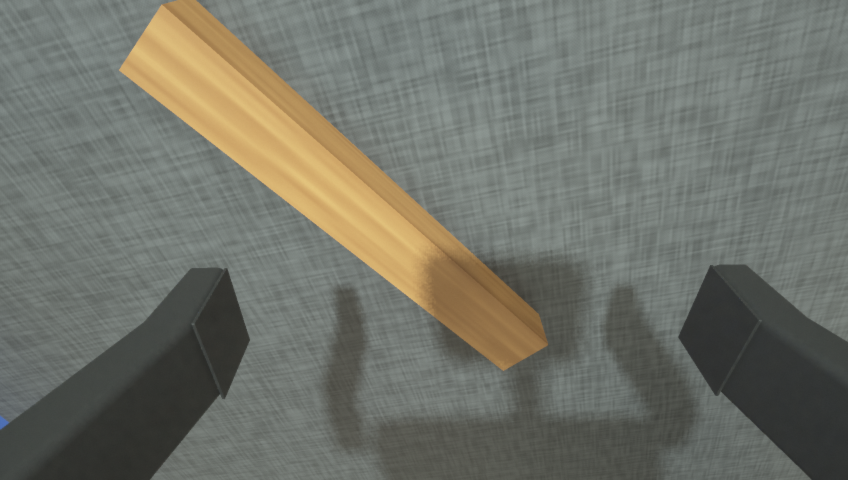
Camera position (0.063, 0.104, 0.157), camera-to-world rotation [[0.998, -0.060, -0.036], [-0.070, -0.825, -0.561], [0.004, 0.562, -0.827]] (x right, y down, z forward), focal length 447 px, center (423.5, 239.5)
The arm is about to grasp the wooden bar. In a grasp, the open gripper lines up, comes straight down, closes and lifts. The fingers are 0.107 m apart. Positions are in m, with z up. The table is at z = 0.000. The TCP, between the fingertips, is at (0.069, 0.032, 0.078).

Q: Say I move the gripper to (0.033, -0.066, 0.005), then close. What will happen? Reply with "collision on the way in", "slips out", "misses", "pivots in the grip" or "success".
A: collision on the way in

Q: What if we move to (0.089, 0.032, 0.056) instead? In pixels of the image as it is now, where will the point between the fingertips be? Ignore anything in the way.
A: (532, 244)

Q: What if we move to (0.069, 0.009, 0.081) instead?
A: (468, 378)

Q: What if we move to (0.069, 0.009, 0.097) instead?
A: (474, 434)

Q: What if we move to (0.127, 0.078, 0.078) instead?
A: (799, 86)

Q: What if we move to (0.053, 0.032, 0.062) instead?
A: (401, 267)

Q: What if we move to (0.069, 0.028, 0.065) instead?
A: (462, 281)

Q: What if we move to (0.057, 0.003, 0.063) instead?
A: (424, 342)

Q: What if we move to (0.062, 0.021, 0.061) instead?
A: (439, 291)
